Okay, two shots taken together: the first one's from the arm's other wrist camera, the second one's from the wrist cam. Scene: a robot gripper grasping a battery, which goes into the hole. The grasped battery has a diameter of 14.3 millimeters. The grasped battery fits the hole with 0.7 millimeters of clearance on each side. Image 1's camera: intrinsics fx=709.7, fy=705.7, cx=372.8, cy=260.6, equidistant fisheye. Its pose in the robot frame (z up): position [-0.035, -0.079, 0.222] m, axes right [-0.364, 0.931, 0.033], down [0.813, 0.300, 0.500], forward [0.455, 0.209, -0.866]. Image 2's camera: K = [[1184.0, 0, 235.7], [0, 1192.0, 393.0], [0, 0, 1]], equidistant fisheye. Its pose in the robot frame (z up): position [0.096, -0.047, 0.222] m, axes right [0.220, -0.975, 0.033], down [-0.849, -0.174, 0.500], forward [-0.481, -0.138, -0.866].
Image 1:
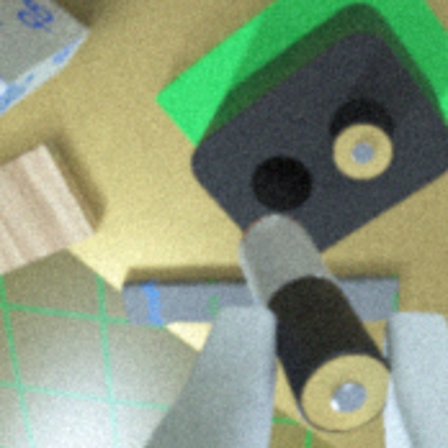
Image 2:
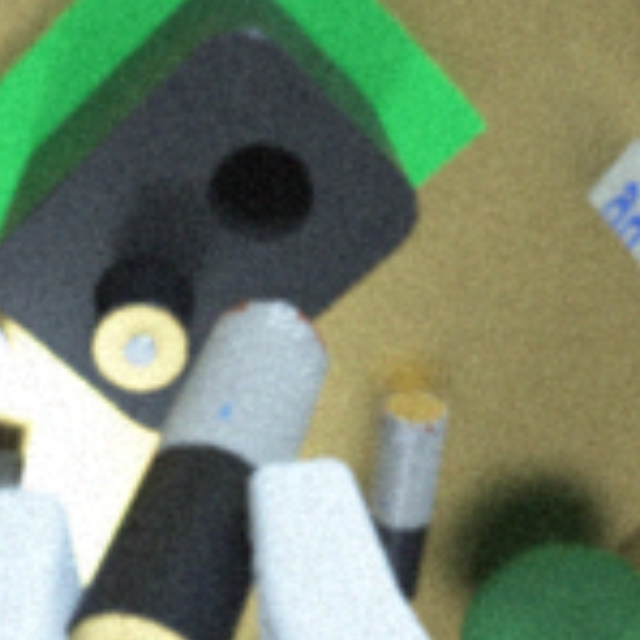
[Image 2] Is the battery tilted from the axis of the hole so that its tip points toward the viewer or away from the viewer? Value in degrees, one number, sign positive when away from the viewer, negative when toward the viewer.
-3.7

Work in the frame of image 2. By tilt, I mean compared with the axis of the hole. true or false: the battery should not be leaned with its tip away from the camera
false

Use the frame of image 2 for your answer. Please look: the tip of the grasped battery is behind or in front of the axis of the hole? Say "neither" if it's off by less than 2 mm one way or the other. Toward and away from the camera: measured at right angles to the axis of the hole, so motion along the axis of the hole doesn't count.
behind

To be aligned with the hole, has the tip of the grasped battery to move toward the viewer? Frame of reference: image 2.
yes

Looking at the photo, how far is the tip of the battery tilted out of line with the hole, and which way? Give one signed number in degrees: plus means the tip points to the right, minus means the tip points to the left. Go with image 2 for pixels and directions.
17.0°

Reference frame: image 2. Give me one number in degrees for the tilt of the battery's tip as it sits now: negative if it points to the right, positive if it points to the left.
-17.0°
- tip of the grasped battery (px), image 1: (273, 248)
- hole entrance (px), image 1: (281, 184)
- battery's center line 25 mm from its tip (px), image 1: (303, 308)
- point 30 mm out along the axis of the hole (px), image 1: (270, 240)
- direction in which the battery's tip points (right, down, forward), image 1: [-0.32, -0.42, 0.85]
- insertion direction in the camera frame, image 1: [-0.03, -0.50, 0.87]
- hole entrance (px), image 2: (261, 194)
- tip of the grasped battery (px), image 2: (269, 352)
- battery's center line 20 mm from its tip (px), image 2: (225, 457)
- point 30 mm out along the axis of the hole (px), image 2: (274, 278)
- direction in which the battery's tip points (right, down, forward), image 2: [0.25, -0.57, 0.78]
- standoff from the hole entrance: 41 mm
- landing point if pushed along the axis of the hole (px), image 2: (253, 222)
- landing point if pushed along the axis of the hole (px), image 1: (288, 168)
